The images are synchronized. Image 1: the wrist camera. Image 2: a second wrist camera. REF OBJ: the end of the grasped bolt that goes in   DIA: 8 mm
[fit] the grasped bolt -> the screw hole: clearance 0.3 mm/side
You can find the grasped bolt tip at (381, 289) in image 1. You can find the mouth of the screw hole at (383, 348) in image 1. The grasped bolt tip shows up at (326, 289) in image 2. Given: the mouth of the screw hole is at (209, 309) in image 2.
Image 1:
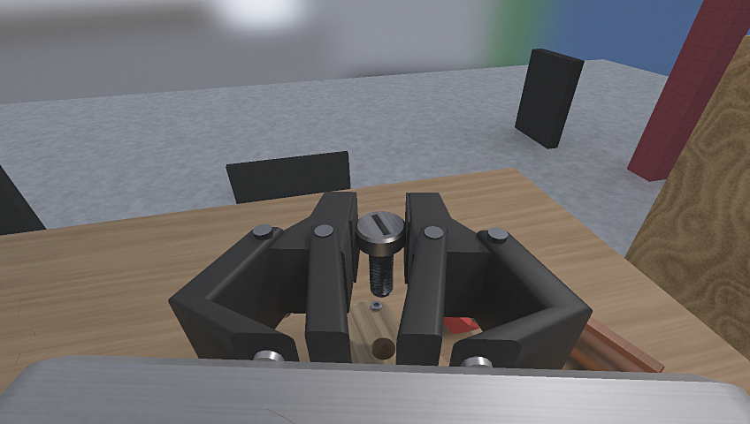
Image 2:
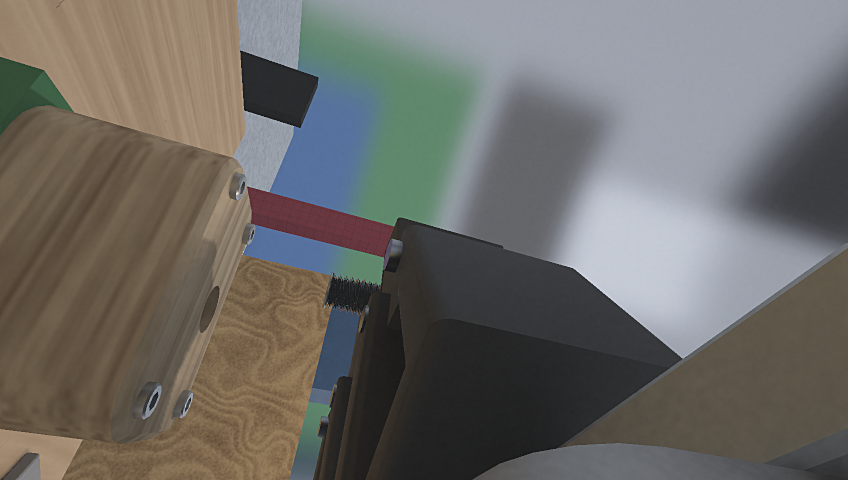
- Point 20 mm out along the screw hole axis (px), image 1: (383, 310)
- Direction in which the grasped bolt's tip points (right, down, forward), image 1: [0.02, 0.81, 0.58]
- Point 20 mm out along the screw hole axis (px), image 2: (320, 331)
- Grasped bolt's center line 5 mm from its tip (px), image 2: (350, 295)
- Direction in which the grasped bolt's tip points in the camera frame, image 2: [-0.94, -0.25, -0.21]
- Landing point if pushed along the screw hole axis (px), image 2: (230, 267)
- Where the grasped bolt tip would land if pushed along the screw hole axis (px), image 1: (381, 324)

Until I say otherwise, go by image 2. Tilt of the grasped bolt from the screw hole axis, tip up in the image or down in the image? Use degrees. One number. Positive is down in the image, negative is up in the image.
-0.1

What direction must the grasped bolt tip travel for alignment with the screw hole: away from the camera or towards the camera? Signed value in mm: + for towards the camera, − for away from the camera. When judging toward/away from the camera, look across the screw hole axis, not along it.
5.4

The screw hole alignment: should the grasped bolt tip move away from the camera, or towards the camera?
Towards

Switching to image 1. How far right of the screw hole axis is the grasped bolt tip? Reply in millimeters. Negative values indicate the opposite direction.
-0.4
